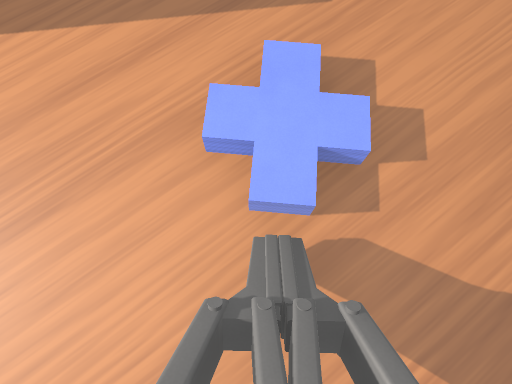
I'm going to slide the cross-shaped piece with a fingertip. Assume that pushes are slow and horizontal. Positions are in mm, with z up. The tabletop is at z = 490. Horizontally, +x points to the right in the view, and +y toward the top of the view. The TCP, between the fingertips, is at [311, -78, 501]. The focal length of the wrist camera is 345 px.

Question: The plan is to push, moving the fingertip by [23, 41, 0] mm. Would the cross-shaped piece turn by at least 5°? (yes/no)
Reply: yes

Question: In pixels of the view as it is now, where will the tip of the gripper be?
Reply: [326, 162]

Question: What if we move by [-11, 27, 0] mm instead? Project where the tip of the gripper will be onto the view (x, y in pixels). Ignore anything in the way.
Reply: [250, 191]
